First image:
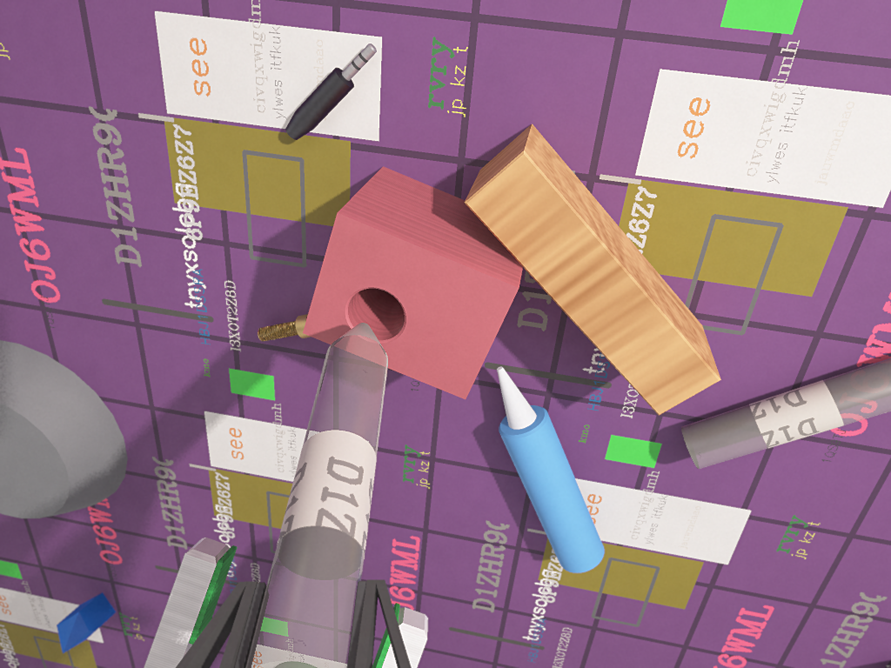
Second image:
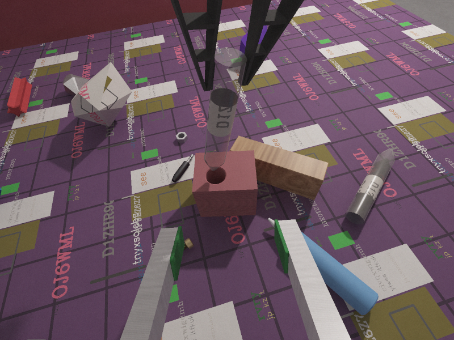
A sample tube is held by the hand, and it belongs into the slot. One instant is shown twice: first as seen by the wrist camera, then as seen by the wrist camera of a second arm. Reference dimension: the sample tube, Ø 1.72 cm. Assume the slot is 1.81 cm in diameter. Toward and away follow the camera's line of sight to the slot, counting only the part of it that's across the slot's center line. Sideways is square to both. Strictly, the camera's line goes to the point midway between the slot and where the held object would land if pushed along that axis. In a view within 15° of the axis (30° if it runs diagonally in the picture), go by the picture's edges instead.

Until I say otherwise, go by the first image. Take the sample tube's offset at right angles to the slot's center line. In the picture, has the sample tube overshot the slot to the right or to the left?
It has overshot to the left.

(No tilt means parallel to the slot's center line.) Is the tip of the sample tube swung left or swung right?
It's swung left.

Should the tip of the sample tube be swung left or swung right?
It should be swung right.
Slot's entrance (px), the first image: (375, 316)
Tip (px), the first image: (363, 328)
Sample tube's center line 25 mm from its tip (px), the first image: (353, 382)
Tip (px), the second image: (213, 168)
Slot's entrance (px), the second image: (215, 175)
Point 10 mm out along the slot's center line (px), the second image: (214, 168)
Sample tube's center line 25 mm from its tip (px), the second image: (215, 151)
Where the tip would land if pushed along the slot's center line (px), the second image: (214, 175)
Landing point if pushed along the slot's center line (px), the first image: (372, 313)

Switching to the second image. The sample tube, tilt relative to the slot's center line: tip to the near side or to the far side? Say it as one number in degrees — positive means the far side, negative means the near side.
4

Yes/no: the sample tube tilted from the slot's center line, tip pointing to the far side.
Yes
